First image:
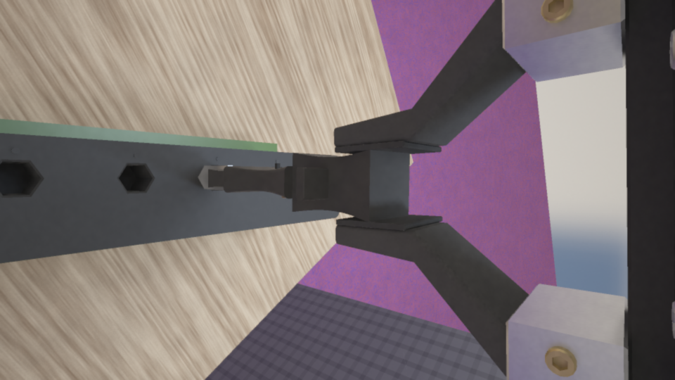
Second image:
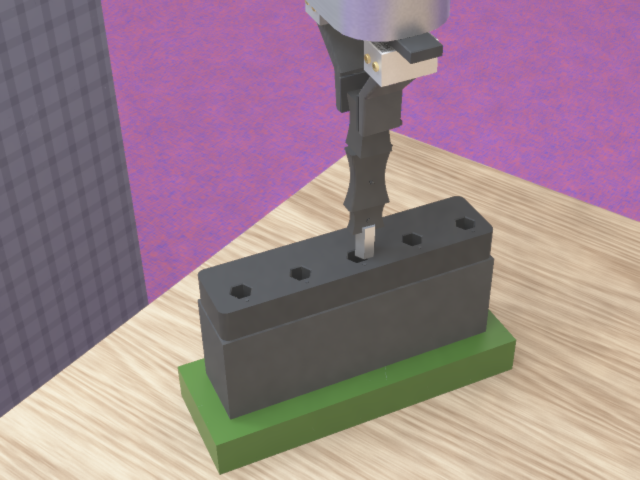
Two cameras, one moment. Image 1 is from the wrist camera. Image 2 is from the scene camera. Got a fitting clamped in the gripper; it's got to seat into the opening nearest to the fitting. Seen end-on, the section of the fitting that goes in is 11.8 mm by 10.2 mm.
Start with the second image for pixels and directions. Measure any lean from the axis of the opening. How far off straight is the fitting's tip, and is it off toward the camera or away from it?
2°, toward the camera
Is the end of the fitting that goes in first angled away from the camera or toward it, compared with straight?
toward
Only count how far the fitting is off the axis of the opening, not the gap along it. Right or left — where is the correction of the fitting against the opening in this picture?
Left
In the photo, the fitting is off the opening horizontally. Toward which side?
The right side
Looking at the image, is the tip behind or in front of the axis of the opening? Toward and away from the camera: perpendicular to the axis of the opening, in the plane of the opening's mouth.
Behind
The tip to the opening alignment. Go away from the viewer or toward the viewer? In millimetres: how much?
Toward, 1.7 mm
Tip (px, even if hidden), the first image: [210, 177]
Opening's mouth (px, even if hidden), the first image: [218, 177]
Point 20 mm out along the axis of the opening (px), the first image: [243, 177]
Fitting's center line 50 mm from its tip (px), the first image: [279, 180]
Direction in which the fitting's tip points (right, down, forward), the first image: [-0.74, -0.04, 0.68]
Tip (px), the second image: [364, 253]
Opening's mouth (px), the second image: [357, 255]
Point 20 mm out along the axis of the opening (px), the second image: [357, 226]
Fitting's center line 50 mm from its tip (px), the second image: [367, 176]
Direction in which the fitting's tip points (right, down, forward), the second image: [0.00, 0.81, 0.59]
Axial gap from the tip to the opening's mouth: 0.4 mm
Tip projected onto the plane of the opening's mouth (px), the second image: [364, 253]
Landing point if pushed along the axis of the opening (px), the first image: [209, 177]
